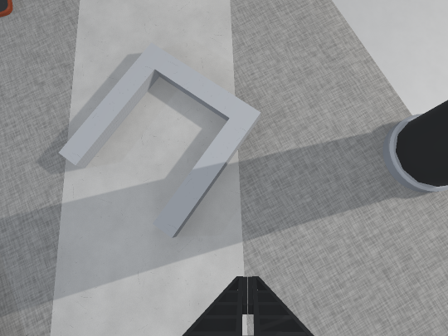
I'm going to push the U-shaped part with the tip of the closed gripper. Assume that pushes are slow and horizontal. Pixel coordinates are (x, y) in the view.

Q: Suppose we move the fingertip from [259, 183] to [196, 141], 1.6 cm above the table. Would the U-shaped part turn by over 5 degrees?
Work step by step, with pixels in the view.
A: In the view, it goes mostly left.
The center of mass is at [172, 122].
The push's line passes through the center of mass.
Pushing left, through the center of mass, slides it with almost no turn.
Answer: No
